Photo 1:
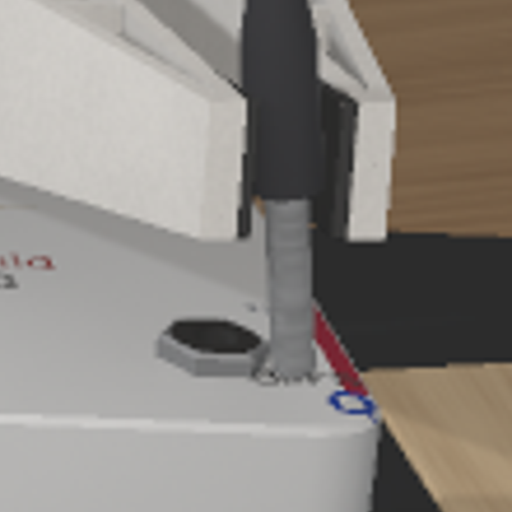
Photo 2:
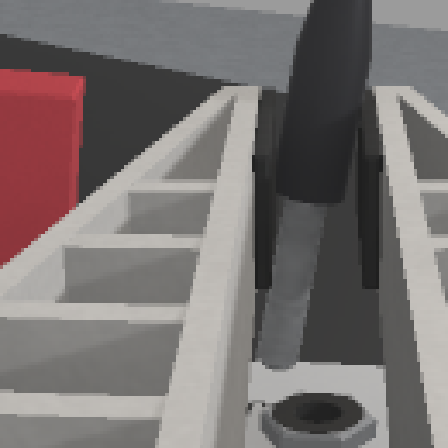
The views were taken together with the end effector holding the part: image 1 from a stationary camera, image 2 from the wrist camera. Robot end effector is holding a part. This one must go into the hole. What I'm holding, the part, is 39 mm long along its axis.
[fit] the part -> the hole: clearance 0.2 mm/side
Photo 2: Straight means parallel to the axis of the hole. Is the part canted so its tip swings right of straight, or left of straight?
Left
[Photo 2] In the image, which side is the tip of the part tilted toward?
Left
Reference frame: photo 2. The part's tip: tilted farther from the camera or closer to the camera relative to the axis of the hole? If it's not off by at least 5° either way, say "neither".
neither
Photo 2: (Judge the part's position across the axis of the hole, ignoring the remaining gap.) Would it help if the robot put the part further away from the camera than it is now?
No
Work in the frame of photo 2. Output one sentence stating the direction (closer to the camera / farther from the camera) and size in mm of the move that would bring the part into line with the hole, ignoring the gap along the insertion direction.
Move it 10 mm closer to the camera.
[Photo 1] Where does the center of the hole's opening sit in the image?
(214, 336)
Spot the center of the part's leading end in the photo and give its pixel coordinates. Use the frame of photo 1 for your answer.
(294, 373)
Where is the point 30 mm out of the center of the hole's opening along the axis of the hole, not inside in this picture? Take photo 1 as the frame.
(253, 23)
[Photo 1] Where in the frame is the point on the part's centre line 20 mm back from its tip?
(284, 165)
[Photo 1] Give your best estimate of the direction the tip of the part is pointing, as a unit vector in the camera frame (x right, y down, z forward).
[0.06, 0.98, 0.21]
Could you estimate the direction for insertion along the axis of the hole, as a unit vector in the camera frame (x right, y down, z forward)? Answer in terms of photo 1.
[-0.11, 0.98, 0.17]
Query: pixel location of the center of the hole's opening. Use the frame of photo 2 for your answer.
(318, 412)
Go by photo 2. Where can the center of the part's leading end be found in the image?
(275, 364)
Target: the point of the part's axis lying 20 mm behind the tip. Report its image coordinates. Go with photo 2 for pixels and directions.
(311, 171)
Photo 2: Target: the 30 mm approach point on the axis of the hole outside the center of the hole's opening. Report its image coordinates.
(319, 90)
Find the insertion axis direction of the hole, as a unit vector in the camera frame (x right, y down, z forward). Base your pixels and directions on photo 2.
[0.00, 0.99, 0.17]
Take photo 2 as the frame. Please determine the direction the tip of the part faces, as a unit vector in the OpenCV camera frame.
[-0.18, 0.97, 0.17]
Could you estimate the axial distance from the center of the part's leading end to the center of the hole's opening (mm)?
0
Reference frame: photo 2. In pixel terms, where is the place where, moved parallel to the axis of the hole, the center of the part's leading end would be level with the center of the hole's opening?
(275, 367)
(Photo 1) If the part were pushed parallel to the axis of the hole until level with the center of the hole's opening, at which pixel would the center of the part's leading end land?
(293, 377)
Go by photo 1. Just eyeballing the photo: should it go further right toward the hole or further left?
It should go further left.
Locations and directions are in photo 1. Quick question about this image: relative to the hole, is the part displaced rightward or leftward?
It's displaced rightward.
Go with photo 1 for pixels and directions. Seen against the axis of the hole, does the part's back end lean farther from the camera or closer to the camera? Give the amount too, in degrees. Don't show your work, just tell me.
3° closer
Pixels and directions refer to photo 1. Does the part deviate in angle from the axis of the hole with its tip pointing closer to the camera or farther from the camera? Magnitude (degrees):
3° farther
